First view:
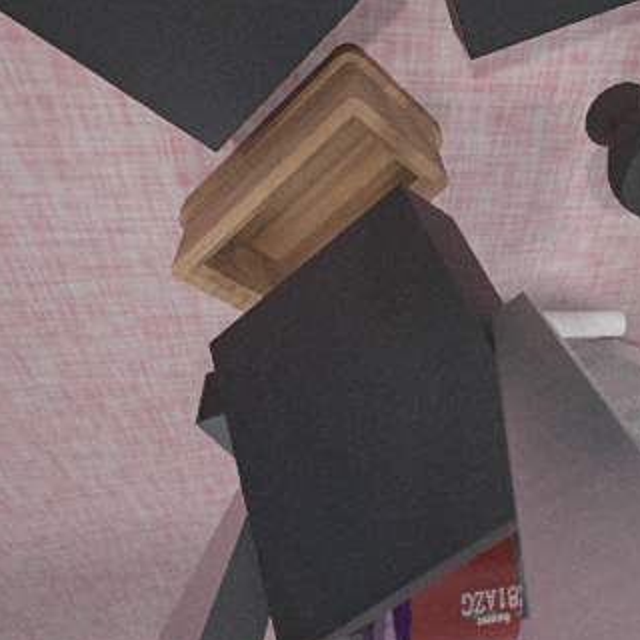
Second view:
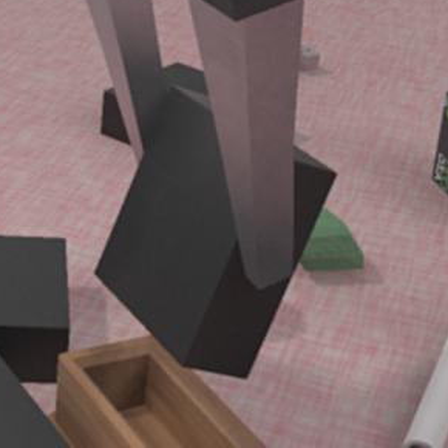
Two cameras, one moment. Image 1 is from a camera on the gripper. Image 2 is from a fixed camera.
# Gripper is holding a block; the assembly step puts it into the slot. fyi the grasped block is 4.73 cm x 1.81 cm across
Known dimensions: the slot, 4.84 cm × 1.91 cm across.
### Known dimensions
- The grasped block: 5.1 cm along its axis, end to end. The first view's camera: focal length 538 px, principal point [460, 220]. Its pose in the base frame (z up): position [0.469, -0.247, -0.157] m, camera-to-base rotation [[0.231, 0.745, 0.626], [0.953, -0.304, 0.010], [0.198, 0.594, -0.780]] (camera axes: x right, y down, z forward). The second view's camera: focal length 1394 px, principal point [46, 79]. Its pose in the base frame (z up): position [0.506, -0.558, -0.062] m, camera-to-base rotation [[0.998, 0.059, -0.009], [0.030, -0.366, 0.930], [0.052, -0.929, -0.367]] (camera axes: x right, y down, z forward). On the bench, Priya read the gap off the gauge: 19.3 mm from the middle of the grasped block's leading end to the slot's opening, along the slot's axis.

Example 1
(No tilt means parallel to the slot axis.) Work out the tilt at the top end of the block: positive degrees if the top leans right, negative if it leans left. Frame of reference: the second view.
+17°

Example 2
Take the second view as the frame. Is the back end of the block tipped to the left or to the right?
right

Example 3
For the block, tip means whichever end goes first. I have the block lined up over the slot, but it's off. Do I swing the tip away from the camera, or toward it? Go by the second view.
Away from the camera.

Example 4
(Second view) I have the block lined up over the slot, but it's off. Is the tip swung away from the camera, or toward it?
Toward the camera.

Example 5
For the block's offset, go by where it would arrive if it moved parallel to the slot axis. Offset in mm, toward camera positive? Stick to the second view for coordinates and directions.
-5.2 mm

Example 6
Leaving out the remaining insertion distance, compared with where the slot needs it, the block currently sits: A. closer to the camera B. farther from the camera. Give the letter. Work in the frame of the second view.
B

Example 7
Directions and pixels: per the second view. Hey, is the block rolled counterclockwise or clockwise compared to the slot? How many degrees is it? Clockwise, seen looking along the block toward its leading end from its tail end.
Clockwise, 3°

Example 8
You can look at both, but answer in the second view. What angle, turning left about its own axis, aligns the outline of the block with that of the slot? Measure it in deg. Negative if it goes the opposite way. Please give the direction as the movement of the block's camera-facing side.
-3
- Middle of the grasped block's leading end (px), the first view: [333, 277]
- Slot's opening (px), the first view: [310, 227]
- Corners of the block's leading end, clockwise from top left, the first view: [208, 342], [399, 181], [452, 216], [281, 353]
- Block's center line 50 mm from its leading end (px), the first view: [446, 557]
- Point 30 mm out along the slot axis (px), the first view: [306, 331]
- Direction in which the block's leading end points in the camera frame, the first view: [-0.44, -0.73, 0.53]
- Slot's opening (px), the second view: [163, 407]
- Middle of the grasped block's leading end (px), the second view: [166, 324]
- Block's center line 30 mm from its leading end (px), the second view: [215, 209]
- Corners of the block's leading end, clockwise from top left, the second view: [93, 274], [152, 287], [246, 380], [181, 367]
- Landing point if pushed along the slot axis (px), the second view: [159, 394]
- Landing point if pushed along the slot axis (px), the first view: [332, 217]

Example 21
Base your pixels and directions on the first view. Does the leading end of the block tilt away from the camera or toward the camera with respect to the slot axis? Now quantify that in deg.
Toward, 13°

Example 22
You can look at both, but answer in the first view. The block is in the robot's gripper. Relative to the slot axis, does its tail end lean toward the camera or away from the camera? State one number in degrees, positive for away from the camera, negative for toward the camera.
13
